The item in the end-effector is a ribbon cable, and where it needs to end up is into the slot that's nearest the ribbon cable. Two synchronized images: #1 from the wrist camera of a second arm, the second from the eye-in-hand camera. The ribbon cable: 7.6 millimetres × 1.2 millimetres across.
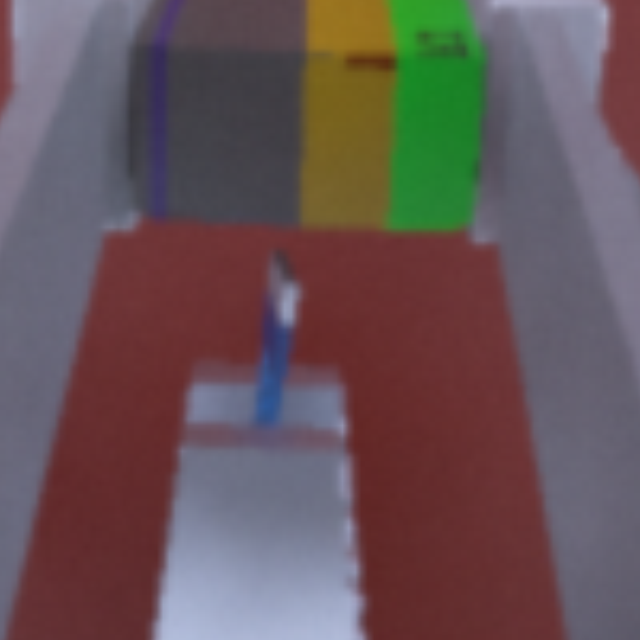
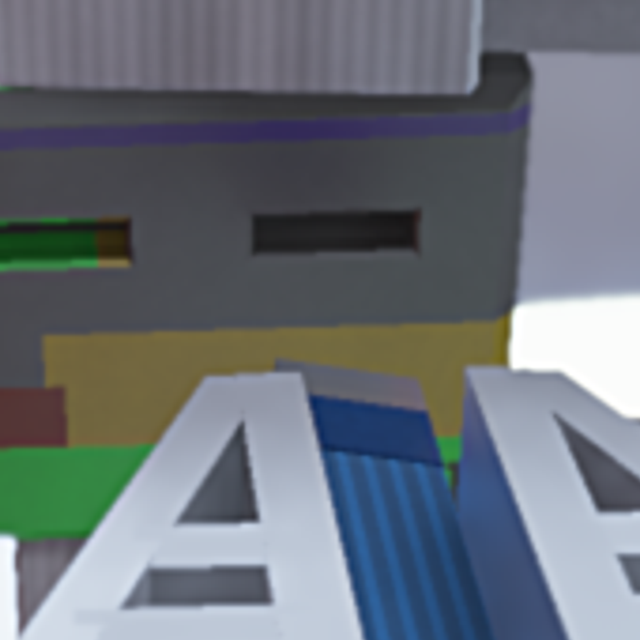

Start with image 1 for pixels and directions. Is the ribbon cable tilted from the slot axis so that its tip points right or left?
Right

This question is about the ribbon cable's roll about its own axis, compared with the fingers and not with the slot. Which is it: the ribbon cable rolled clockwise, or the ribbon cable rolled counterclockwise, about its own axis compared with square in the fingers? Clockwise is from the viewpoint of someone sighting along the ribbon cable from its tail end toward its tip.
Clockwise

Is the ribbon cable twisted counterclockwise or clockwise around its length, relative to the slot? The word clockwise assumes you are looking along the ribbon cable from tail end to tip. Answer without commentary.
Clockwise

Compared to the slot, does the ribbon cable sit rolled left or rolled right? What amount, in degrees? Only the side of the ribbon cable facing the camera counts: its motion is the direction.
Right, 11 deg

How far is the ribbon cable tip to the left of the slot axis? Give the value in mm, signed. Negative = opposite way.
-4.3

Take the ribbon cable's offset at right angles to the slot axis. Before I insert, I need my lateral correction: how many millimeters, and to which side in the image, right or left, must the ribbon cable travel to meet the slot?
4.3 mm, left
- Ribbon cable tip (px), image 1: (284, 266)
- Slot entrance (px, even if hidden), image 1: (239, 183)
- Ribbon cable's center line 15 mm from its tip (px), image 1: (267, 403)
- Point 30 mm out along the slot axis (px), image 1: (234, 460)
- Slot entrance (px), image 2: (333, 235)
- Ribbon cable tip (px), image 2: (344, 378)
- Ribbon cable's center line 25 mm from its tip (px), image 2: (402, 613)
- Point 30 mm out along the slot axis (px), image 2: (400, 530)
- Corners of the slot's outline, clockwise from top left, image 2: (252, 217), (415, 212), (413, 252), (252, 257)
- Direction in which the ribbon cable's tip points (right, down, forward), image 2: [0.01, -0.46, 0.89]
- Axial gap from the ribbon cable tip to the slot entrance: 8.3 mm
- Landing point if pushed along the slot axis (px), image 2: (329, 306)
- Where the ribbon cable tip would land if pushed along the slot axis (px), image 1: (287, 184)
